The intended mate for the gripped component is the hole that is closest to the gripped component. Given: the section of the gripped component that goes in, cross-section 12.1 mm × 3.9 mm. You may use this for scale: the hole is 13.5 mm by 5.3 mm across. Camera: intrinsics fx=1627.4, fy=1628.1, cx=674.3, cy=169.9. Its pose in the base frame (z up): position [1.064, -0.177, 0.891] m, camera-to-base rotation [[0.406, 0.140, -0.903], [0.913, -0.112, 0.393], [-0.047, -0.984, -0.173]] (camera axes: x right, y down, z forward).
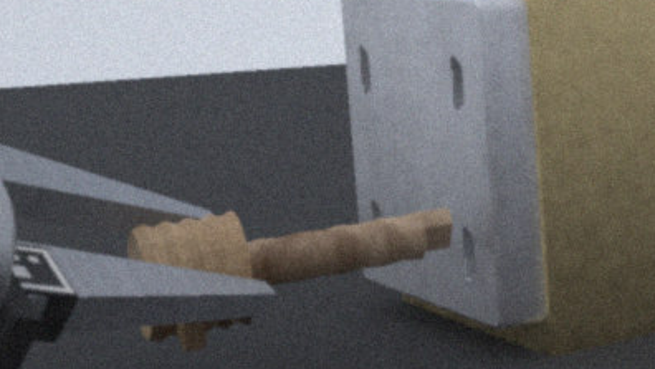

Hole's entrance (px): (469, 253)
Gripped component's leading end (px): (448, 230)
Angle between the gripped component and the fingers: 29.7 degrees
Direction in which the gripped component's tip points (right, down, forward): [0.88, -0.15, 0.45]
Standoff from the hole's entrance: 6 mm
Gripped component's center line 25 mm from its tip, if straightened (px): (355, 247)
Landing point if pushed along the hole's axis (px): (469, 226)
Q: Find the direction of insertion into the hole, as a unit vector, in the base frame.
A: [-0.21, 0.98, 0.00]
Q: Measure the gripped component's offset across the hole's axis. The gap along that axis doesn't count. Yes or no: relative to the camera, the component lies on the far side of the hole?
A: No
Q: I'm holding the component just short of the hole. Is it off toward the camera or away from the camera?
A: It's off toward the camera.
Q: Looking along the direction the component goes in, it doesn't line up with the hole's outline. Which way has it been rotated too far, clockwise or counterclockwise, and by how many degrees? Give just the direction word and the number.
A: clockwise 28.9
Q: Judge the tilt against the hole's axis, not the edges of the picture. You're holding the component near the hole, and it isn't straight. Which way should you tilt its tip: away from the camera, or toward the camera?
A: away
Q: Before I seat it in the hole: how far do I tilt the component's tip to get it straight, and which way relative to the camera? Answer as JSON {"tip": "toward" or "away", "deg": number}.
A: {"tip": "away", "deg": 8.2}
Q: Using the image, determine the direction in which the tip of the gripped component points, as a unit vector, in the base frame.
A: [-0.07, 1.00, 0.03]
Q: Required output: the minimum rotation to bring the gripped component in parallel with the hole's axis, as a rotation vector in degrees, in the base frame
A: [-2, 0, 8]
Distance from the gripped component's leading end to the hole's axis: 7 mm
